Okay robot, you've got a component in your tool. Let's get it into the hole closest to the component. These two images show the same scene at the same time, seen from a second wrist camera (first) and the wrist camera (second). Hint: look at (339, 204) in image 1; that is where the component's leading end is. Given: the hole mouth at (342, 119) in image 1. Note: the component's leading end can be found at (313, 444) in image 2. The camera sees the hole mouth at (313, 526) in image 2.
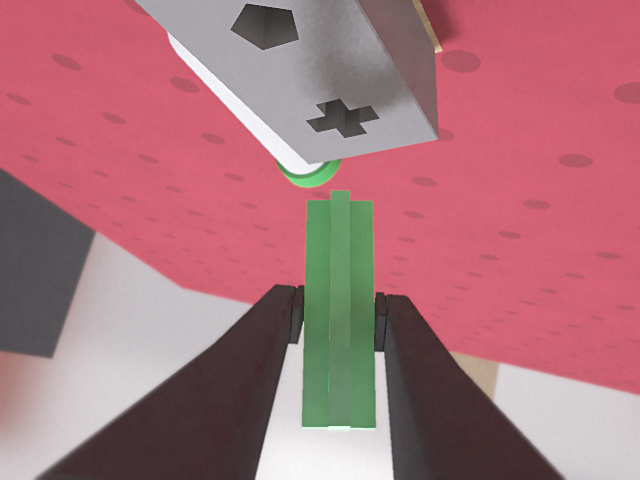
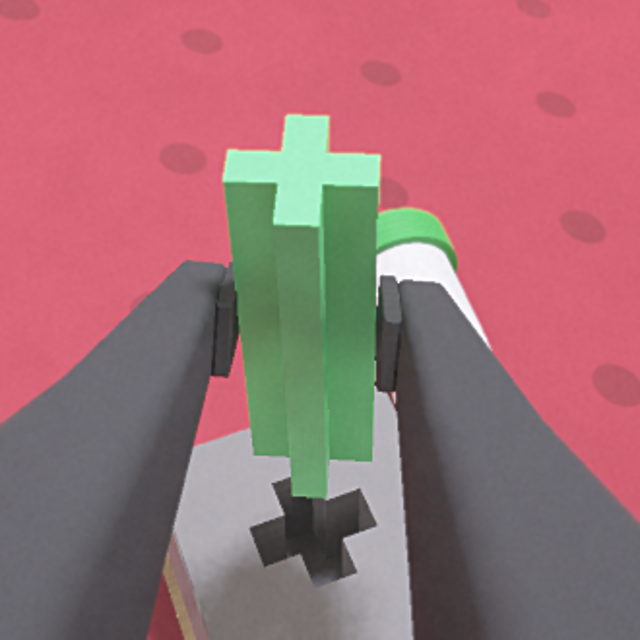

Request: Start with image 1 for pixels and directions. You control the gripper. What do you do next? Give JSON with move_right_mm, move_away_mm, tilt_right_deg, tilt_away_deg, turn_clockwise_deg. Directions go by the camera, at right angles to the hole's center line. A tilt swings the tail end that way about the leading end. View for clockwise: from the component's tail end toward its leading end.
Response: {"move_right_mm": 0.4, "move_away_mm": 0.8, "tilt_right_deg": -1, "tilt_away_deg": 0, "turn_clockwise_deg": -26}
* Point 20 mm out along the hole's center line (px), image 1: (341, 178)
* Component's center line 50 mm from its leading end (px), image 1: (338, 380)
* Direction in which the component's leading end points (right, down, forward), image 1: [0.01, -0.94, 0.34]
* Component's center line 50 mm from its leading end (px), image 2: (304, 233)
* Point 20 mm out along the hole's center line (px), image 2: (312, 467)
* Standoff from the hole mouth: 28 mm
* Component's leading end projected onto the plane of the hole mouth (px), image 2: (315, 530)
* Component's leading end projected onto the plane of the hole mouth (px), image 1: (341, 118)
